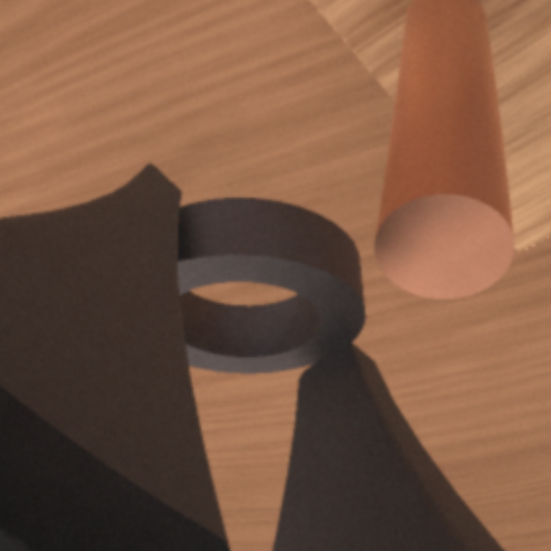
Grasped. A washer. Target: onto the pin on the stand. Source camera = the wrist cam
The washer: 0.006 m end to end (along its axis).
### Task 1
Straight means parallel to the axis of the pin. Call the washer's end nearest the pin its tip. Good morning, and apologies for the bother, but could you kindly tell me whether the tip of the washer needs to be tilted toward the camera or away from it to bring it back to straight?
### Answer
Away
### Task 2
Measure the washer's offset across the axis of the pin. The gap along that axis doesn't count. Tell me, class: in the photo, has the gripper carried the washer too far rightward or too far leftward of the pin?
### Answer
It has carried it too far leftward.
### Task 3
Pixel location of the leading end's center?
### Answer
(244, 268)
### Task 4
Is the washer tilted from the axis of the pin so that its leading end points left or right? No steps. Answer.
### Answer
Left
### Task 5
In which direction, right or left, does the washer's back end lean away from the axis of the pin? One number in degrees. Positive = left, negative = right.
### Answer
-13.5
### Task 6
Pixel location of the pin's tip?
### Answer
(444, 250)
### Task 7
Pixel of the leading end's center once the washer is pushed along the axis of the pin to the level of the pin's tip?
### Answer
(256, 234)
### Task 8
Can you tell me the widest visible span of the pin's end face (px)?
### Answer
140 px
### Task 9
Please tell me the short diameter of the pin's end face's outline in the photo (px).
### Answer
104 px
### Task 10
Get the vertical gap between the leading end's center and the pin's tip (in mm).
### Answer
5 mm
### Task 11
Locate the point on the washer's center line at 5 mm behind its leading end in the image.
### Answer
(243, 310)
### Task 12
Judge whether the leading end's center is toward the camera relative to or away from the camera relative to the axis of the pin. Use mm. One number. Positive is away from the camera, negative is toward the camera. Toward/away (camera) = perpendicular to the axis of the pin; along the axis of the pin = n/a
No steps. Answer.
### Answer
3
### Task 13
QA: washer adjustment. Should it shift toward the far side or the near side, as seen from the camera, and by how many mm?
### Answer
Near side, 3 mm
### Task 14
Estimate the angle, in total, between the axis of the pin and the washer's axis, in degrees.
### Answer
17.7°
